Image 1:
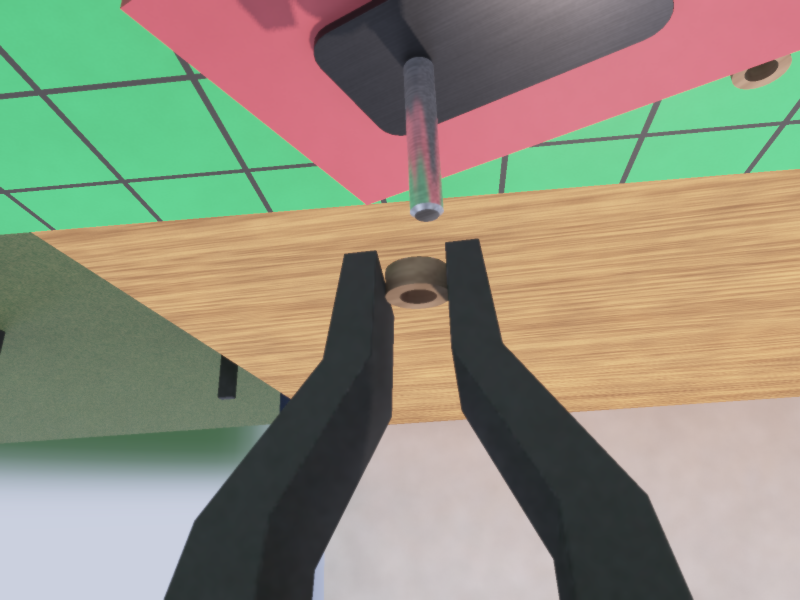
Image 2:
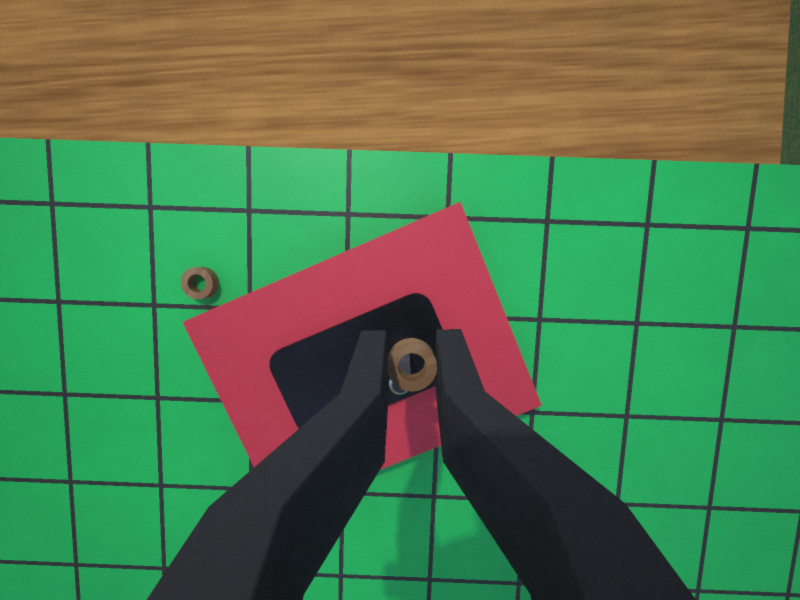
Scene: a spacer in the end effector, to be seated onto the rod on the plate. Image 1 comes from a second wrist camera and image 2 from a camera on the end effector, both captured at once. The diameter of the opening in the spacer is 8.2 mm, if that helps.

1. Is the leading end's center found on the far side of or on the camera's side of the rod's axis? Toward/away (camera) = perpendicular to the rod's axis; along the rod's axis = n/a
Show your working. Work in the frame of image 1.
Image 1: leading end at (417, 270), rod at (427, 215)
Image 2: leading end at (411, 361), rod at (400, 385)
Let g be the gap along the axis, d the offset away from image 1's camera, and s the offset to the right in image 1
s ≈ -2.7 mm
In image 1 it looks 11.8 mm out along the axis: 0.86 g + 0.51 d + 0.01 s = 11.8
In image 2 it looks -7.2 mm out along the axis: 0.32 g - 0.95 d - 0.04 s = -7.2
Solving: g = 7.7 mm, d = 10.3 mm
Answer: Far side
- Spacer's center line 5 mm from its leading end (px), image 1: (418, 290)
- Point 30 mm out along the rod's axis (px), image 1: (435, 351)
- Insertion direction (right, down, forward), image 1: [-0.03, -0.92, 0.39]
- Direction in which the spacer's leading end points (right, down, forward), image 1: [-0.02, -0.92, 0.38]
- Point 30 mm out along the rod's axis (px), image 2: (398, 424)
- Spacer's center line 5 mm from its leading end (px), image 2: (411, 365)
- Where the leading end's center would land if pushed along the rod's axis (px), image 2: (410, 354)
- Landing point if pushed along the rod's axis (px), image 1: (415, 239)
